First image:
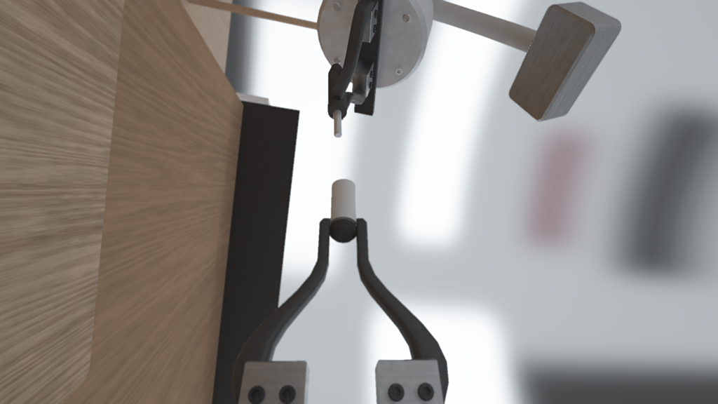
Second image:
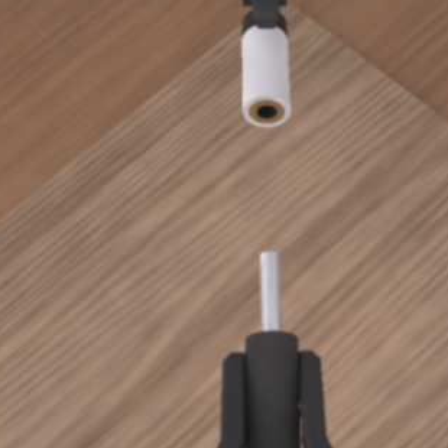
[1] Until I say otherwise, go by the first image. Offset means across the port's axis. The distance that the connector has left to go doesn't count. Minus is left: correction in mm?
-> 2.7 mm
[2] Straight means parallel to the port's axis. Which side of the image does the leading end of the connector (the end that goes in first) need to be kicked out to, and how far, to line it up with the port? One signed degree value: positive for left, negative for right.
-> 2°
